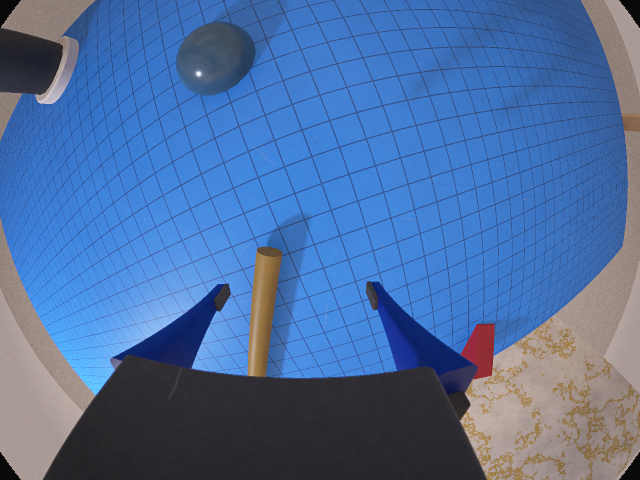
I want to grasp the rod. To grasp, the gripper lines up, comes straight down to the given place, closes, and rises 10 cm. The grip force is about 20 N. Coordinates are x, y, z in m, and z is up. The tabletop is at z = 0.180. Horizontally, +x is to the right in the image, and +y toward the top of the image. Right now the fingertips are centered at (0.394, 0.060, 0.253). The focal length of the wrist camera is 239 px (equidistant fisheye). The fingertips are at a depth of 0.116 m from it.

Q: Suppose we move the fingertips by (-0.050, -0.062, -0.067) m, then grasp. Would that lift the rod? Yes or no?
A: Yes
